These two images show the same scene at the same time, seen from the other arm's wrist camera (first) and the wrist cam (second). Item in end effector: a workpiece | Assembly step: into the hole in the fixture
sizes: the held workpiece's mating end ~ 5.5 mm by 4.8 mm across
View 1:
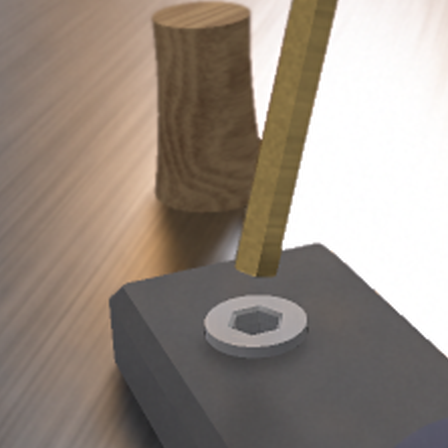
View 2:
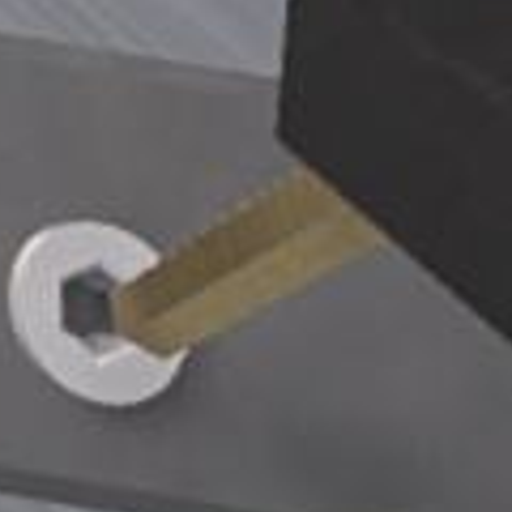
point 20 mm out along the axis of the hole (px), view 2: (264, 339)
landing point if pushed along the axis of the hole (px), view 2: (102, 310)
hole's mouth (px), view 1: (255, 320)
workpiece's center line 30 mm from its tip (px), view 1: (312, 12)
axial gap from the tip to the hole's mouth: 6.4 mm
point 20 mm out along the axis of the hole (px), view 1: (248, 160)
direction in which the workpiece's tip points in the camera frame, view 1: [-0.20, 0.96, 0.20]
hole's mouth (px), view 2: (102, 312)
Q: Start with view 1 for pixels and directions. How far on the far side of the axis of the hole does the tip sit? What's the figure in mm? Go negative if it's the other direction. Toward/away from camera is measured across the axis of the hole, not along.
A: +0.1
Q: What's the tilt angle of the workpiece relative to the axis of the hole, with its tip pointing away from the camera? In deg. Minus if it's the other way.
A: -10.1
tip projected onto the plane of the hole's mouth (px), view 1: (256, 319)
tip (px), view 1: (254, 270)
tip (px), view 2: (149, 317)
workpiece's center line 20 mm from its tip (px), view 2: (289, 233)
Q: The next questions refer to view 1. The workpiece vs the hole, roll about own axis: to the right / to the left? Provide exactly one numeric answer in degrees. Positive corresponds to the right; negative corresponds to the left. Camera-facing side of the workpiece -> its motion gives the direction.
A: +9.2
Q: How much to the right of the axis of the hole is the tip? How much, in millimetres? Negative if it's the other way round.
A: +0.1
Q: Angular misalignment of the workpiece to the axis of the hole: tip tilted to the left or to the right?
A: left
